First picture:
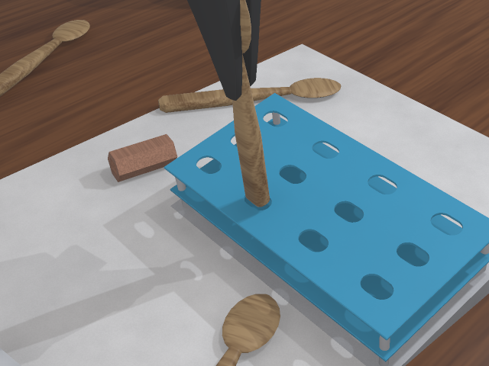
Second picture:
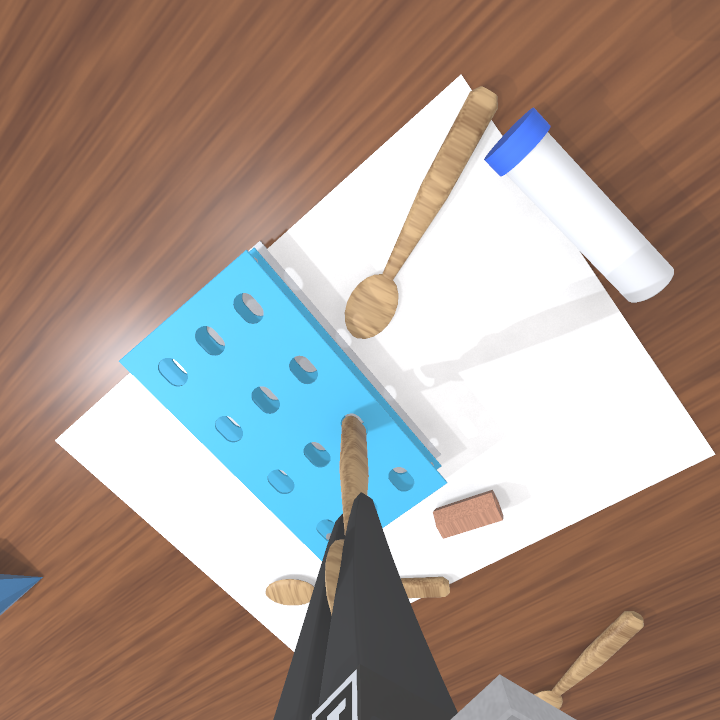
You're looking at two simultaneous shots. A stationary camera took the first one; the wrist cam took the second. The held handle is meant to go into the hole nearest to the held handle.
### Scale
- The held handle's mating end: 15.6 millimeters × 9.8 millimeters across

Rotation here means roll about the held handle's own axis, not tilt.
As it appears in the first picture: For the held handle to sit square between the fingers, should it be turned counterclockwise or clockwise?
Counterclockwise
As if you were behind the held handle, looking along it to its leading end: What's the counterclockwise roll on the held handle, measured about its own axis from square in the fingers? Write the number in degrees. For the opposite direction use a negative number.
-14
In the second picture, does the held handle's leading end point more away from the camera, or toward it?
Away
